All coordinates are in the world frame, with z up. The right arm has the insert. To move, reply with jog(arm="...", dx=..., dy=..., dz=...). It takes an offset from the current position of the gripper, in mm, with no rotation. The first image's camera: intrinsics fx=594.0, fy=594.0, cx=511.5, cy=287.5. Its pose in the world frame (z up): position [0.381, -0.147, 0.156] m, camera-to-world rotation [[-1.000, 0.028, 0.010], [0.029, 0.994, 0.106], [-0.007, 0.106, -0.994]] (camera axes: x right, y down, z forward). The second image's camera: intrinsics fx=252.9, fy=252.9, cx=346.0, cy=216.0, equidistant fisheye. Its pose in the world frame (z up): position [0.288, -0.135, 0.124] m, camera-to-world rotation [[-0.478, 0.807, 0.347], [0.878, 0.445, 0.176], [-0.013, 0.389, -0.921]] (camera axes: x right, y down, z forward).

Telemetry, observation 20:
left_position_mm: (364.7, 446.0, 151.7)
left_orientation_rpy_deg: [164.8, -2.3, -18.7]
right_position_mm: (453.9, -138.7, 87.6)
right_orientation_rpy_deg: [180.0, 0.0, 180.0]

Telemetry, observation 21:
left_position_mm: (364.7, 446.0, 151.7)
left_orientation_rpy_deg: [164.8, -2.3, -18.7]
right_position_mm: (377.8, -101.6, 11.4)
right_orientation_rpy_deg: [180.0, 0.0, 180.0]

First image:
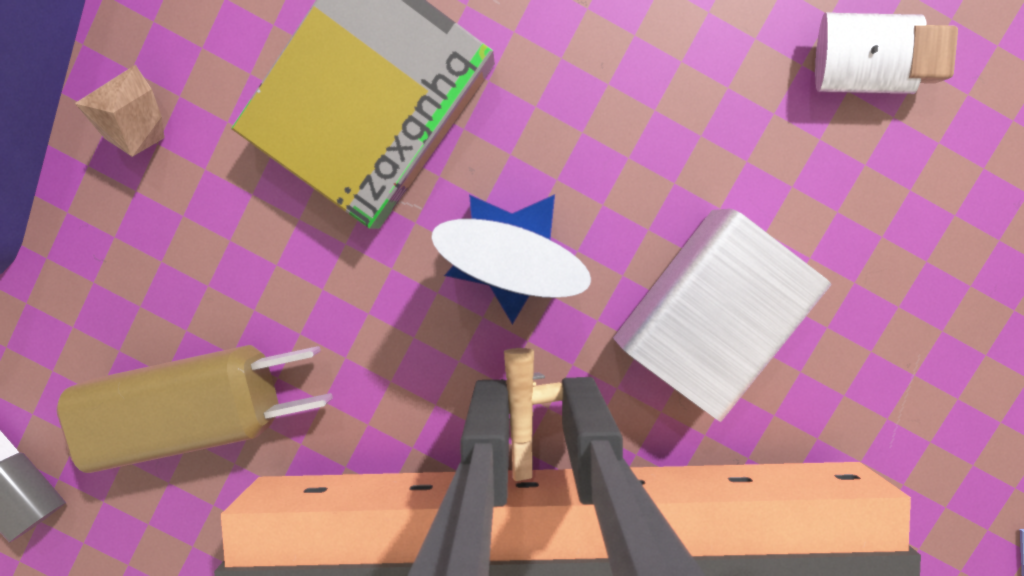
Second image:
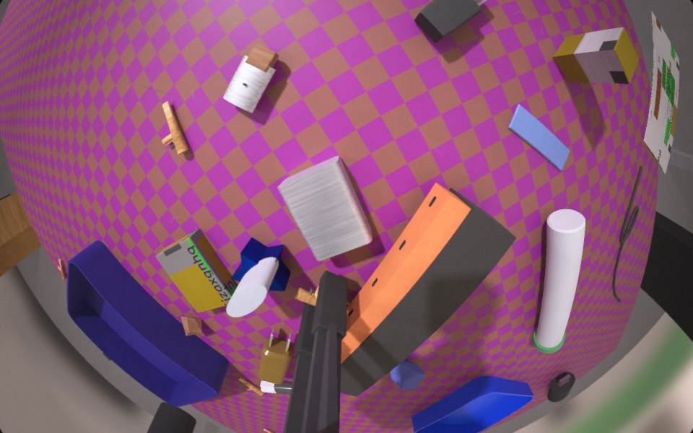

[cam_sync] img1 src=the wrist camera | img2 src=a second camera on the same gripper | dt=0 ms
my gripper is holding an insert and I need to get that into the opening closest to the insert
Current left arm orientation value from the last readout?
[164.8, -2.3, -18.7]
